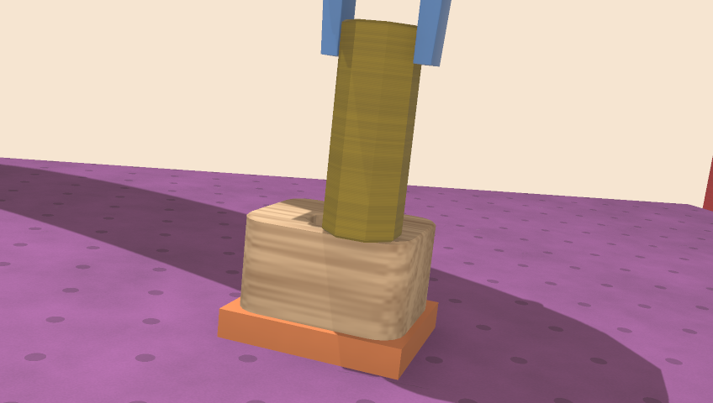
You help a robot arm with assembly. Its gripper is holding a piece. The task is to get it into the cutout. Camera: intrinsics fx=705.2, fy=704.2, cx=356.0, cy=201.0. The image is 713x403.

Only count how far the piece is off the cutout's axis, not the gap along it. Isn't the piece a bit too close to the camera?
Yes
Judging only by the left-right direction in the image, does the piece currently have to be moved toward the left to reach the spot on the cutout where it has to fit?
Yes
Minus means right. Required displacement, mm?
8 mm
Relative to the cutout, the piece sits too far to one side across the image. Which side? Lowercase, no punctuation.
right
